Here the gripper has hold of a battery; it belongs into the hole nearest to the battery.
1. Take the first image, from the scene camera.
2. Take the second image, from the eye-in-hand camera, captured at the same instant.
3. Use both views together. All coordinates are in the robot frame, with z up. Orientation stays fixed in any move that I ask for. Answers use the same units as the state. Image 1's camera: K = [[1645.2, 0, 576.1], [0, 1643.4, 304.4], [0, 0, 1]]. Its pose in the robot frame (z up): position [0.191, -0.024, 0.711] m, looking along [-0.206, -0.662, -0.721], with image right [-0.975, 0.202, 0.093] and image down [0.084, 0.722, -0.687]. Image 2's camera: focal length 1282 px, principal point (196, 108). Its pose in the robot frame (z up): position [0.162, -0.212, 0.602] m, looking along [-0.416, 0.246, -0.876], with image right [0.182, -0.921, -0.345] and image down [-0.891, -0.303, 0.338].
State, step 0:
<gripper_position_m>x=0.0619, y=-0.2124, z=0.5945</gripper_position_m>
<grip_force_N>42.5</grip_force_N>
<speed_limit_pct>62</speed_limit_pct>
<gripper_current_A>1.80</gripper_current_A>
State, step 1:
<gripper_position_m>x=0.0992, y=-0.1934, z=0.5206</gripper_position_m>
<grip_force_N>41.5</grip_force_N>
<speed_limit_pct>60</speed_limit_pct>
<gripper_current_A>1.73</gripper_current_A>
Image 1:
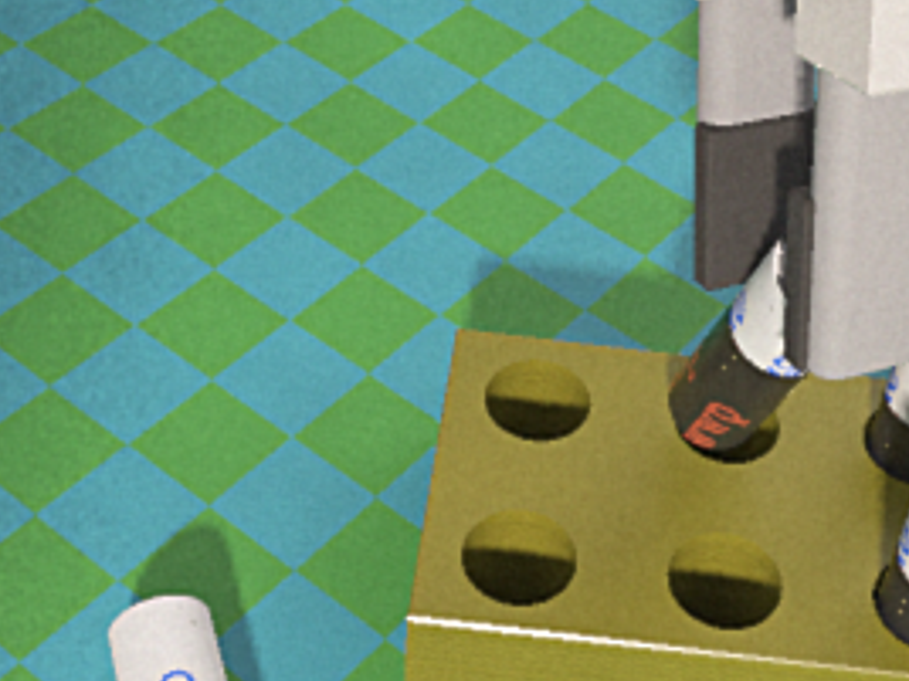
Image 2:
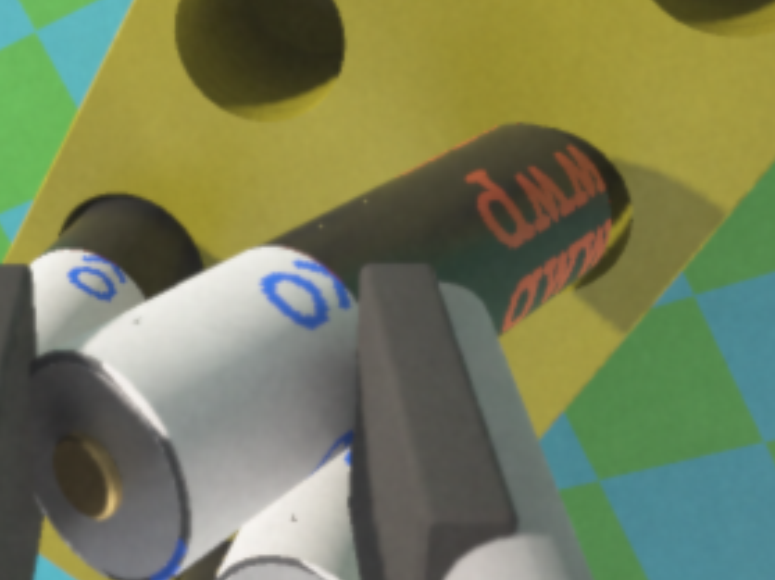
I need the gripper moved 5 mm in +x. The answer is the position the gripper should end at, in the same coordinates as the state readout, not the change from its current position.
x=0.1042, y=-0.1934, z=0.5206

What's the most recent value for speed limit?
60%

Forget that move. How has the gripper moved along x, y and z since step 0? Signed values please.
x=0.0373, y=0.0190, z=-0.0739

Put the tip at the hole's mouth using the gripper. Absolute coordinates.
x=0.0952, y=-0.1942, z=0.5136
